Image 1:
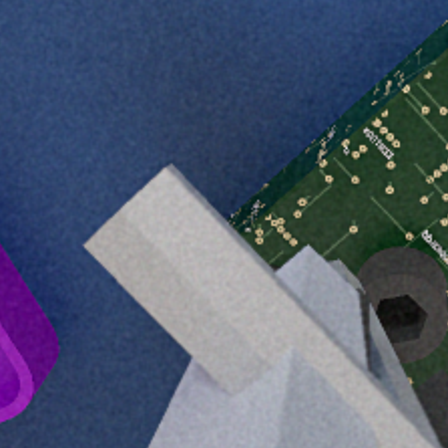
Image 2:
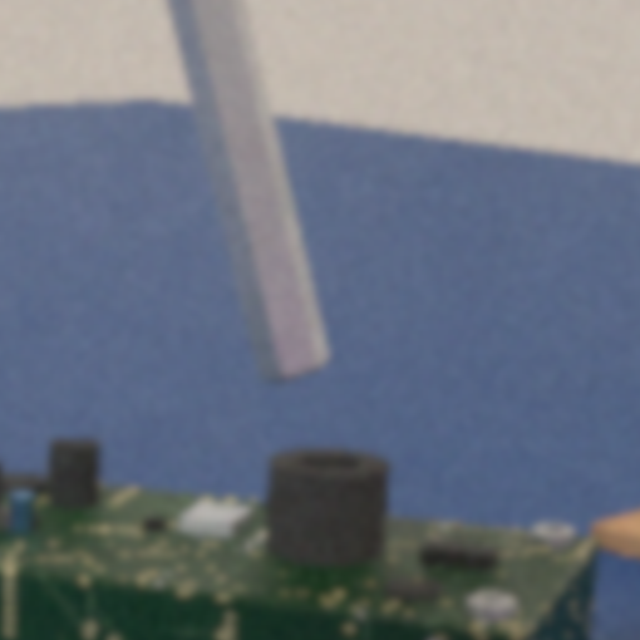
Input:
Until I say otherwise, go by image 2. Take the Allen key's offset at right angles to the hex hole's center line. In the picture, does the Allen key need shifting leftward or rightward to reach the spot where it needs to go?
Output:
It needs shifting rightward.

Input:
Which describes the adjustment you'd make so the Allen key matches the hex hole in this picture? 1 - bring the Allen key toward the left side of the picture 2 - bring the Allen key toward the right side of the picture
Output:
2

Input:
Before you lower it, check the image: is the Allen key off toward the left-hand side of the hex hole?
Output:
Yes

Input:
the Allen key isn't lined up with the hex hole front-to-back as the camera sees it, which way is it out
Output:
forward, toward the camera

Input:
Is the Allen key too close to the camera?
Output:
Yes.

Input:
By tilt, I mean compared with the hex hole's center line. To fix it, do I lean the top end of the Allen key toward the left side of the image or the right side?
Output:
Right side
